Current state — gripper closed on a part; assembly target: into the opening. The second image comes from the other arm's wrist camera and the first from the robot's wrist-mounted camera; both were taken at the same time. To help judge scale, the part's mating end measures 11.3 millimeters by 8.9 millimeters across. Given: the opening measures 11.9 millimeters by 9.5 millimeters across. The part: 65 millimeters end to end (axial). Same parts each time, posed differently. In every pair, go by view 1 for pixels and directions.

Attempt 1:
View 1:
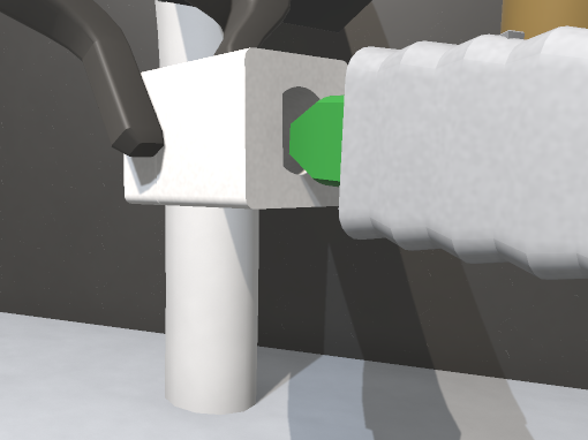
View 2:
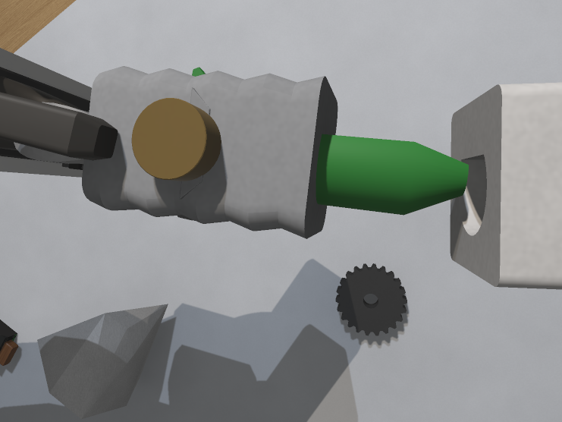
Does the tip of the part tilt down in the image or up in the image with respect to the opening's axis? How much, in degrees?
Up, 5°
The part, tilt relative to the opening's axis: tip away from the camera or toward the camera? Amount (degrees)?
Away, 7°
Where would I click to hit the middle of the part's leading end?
[297, 139]
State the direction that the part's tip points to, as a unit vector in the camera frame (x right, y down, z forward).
[-0.47, -0.08, 0.88]

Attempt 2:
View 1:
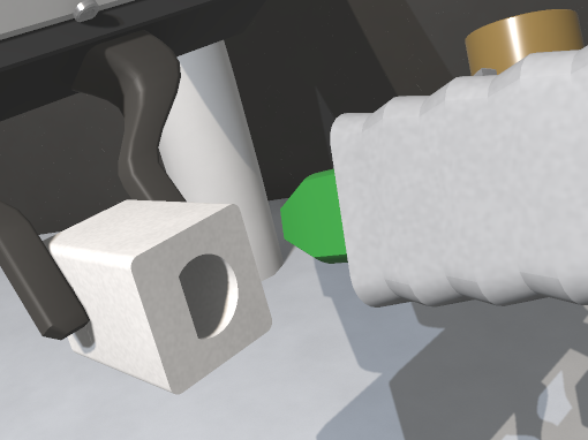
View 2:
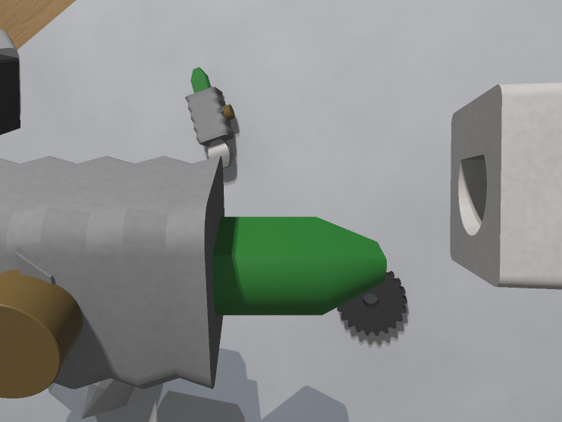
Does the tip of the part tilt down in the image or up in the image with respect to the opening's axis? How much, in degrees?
Down, 9°
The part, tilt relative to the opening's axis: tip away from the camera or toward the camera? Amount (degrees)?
Away, 5°
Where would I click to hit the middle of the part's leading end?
[289, 223]
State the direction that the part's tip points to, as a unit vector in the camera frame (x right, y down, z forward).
[-0.50, 0.18, 0.85]

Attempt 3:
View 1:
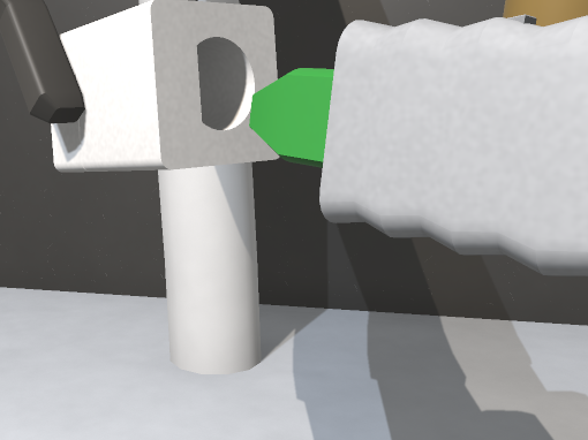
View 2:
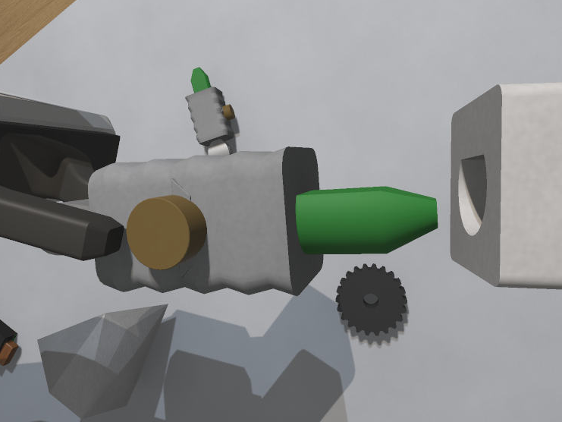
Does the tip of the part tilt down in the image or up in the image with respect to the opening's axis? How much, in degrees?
Up, 10°
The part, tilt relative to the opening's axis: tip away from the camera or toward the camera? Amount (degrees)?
Toward, 3°
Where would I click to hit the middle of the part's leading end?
[257, 111]
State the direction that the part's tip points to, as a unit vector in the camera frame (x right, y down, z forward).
[-0.61, -0.15, 0.78]

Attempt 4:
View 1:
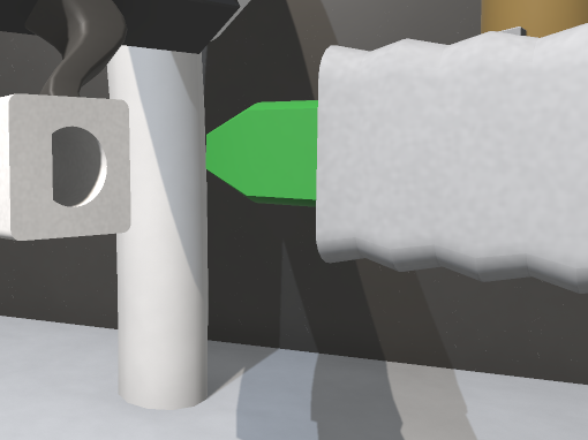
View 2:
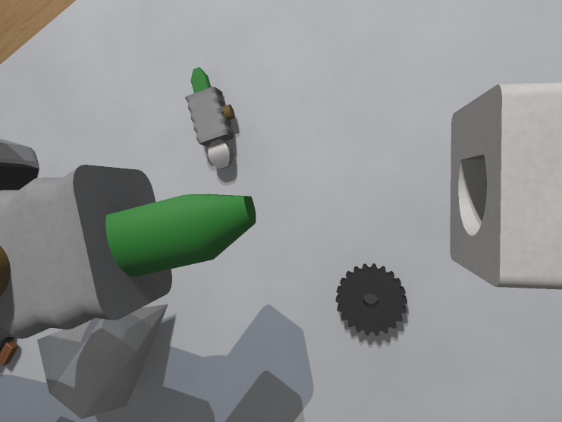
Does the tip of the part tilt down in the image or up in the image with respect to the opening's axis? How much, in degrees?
Up, 3°
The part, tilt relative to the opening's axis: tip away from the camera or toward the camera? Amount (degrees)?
Toward, 14°
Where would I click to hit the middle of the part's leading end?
[212, 152]
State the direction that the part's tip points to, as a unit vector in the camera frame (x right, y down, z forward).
[-0.76, -0.03, 0.64]
